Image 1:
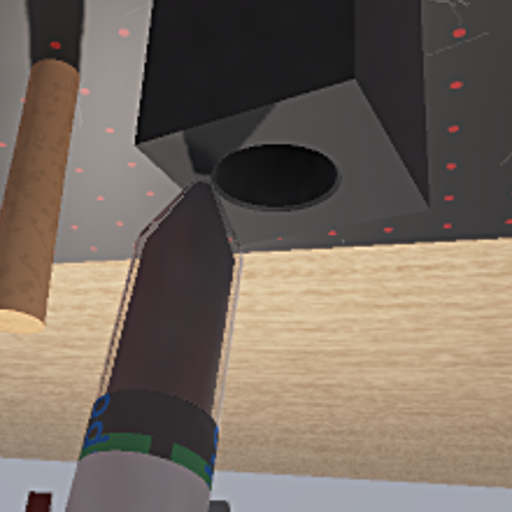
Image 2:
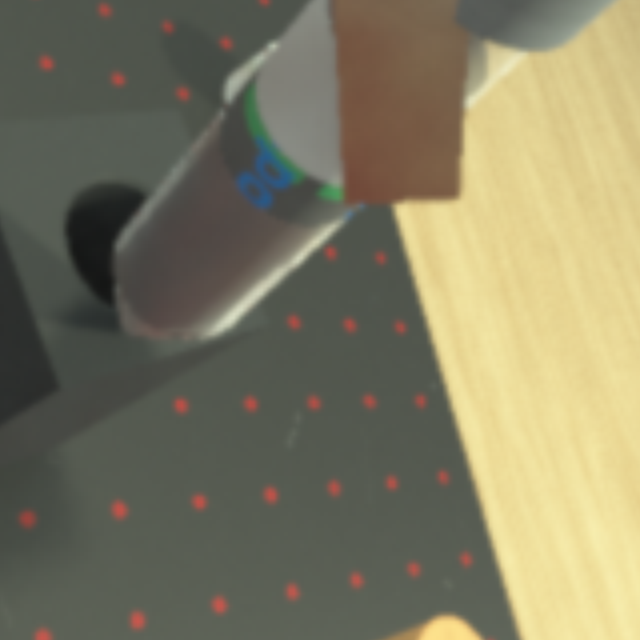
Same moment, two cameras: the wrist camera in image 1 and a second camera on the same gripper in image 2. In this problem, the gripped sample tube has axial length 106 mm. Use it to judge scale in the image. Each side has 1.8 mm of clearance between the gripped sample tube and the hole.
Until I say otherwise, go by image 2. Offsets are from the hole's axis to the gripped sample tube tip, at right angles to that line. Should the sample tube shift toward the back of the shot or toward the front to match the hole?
Toward the back
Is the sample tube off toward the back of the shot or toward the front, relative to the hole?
Toward the front
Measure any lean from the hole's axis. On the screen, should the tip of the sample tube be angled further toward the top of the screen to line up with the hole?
Yes
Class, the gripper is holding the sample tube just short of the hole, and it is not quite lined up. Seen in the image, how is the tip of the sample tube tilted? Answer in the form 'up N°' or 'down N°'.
down 8°
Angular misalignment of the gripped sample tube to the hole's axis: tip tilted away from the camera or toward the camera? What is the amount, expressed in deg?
away, 14°
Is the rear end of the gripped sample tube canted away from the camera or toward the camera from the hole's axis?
toward
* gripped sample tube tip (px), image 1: [202, 186]
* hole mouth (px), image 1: [274, 180]
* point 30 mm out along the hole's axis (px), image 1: [268, 324]
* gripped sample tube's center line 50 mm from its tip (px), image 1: [157, 408]
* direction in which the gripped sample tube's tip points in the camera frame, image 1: [0.21, -0.79, 0.58]
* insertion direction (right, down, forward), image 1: [0.12, -0.93, 0.36]
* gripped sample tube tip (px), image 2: [136, 320]
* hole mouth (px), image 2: [131, 245]
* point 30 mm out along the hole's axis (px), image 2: [256, 159]
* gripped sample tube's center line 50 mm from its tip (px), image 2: [285, 162]
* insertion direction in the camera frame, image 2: [-0.72, 0.48, 0.50]
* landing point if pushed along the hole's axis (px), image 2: [127, 325]
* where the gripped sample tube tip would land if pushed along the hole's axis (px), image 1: [203, 178]
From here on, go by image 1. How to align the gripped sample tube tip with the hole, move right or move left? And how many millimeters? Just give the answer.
right, 14 mm
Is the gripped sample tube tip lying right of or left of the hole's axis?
left
